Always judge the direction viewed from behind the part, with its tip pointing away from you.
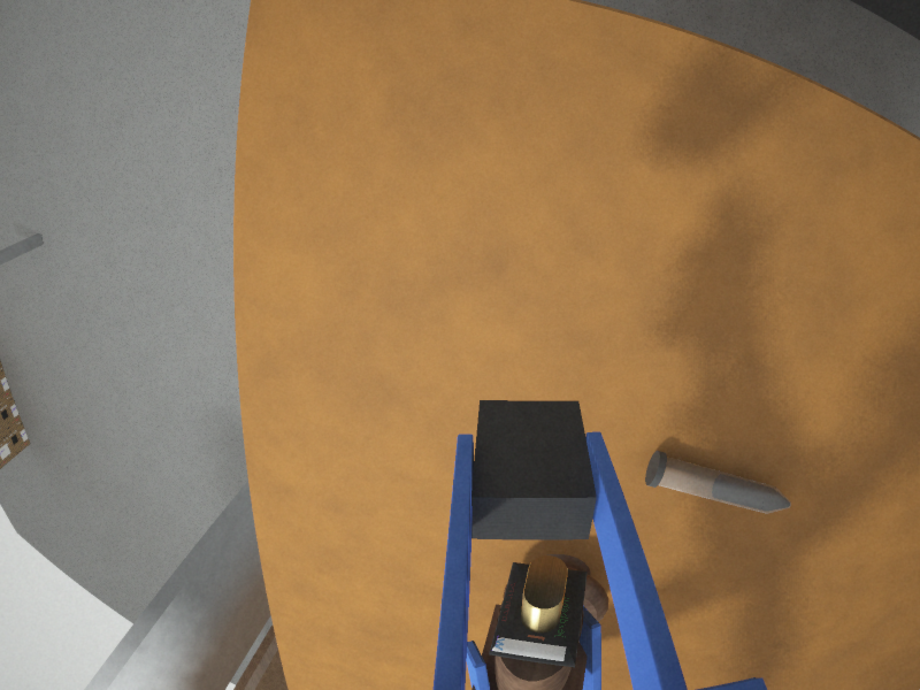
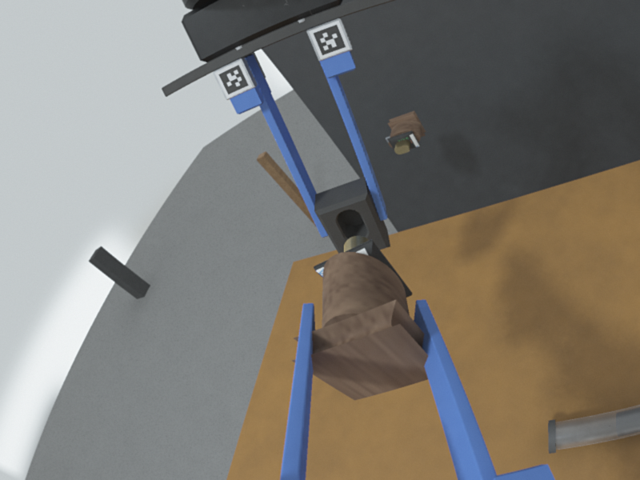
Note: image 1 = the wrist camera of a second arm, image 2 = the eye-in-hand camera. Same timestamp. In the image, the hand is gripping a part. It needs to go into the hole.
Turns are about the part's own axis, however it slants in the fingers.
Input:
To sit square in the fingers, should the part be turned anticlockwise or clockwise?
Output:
clockwise
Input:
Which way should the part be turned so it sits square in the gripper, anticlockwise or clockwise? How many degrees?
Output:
clockwise, 32°
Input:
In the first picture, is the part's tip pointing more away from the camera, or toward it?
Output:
toward
